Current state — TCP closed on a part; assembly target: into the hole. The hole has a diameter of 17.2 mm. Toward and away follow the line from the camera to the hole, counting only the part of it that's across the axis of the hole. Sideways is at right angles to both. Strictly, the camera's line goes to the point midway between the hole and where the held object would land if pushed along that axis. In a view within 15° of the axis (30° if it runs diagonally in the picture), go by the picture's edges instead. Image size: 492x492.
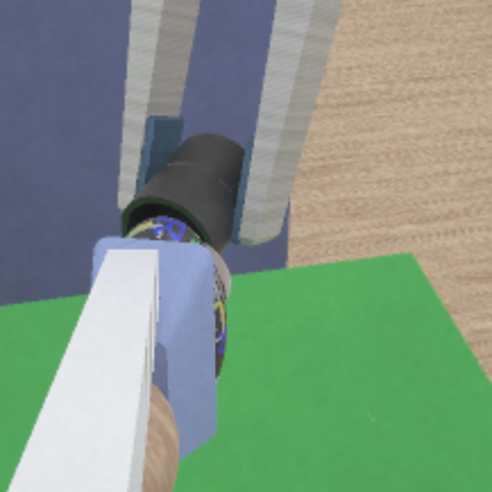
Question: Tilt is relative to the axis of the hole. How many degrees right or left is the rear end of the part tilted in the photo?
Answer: 7° right.
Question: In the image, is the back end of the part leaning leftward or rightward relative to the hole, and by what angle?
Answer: Rightward, 7°
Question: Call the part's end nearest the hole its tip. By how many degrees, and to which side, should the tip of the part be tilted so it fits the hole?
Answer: 7° to the right
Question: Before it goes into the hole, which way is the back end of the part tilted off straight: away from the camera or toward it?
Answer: The back end is tilted 17° toward the camera.
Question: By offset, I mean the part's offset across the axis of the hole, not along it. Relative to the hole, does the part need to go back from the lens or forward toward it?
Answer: Back from the lens, 9.8 mm.
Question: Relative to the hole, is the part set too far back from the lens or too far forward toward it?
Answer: Too far forward toward the lens, 9.8 mm.
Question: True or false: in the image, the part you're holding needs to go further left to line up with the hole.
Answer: True
